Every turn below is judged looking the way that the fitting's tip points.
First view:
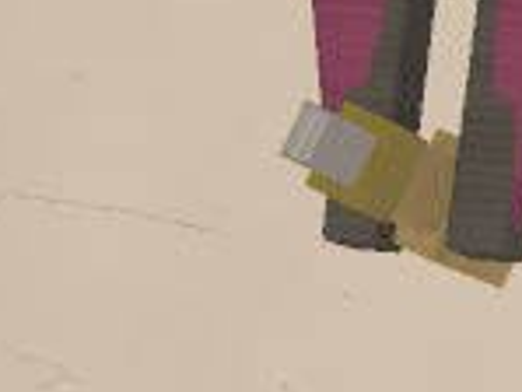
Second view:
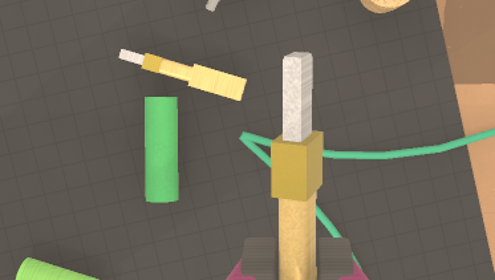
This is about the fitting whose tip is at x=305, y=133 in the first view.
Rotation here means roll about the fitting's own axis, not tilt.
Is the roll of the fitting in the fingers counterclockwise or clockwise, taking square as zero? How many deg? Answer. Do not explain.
Counterclockwise, 20 degrees
